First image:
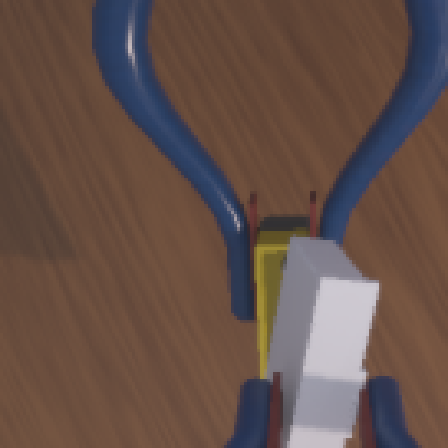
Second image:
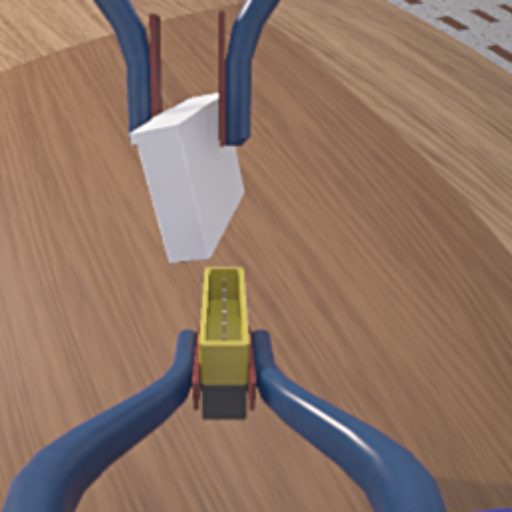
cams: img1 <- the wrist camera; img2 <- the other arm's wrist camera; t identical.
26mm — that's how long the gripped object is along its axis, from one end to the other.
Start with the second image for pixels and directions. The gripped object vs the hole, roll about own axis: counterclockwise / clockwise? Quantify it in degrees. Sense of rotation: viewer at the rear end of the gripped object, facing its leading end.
Clockwise, 12 deg
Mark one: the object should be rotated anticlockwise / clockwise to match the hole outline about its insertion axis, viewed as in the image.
anticlockwise
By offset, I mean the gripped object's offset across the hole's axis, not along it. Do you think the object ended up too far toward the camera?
Yes
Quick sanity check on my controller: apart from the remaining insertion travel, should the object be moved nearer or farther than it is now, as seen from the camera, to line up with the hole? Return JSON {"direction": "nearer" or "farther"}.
{"direction": "farther"}
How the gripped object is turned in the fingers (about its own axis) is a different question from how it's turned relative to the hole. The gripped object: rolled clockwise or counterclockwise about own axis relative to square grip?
Clockwise
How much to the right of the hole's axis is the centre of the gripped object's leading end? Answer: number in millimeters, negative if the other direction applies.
-2.8
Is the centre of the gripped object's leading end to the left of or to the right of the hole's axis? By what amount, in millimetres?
Left, 2.8 mm
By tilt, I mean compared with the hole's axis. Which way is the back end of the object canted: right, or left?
It's canted left.
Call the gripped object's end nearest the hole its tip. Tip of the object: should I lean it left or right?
Left.
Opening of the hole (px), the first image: x=285, y=338
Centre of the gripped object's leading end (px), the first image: x=294, y=340
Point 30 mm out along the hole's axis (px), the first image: x=280, y=403
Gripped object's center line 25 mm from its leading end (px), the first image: x=323, y=400
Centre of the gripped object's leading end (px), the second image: x=212, y=222
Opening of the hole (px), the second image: x=224, y=300
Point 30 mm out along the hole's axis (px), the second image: x=224, y=190
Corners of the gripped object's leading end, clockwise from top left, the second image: x=213, y=196, x=245, y=192, x=210, y=259, x=168, y=264
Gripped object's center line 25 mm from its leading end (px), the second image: x=186, y=114
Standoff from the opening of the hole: 25.5 mm
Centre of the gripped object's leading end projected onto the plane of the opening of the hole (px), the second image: x=213, y=321
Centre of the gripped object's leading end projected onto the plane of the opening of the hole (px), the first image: x=296, y=292
